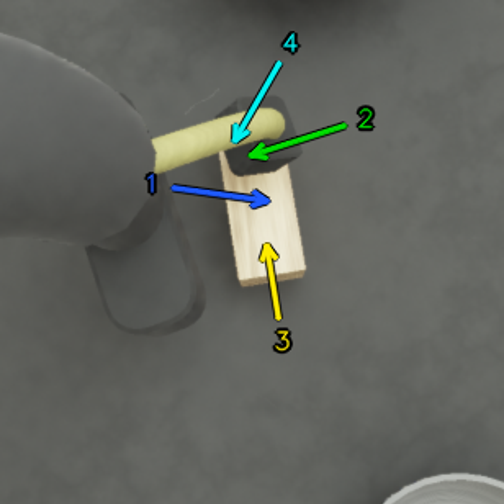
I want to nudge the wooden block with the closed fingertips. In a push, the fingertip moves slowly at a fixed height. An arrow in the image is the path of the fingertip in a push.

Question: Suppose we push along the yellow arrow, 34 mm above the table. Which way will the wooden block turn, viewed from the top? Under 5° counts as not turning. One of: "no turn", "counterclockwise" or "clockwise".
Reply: no turn

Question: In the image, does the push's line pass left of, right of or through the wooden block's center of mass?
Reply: Through it

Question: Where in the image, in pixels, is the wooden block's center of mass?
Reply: (259, 200)

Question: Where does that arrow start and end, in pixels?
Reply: From (278, 318) to (266, 245)
